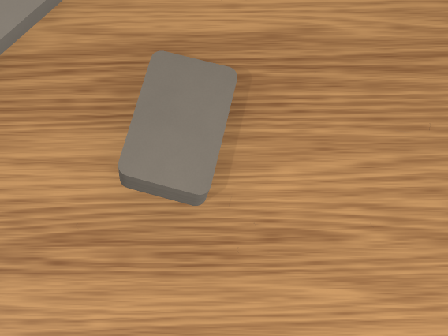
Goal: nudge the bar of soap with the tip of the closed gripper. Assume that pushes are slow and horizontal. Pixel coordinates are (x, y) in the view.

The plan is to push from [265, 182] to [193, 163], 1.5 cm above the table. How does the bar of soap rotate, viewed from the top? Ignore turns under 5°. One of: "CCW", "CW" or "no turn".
CW
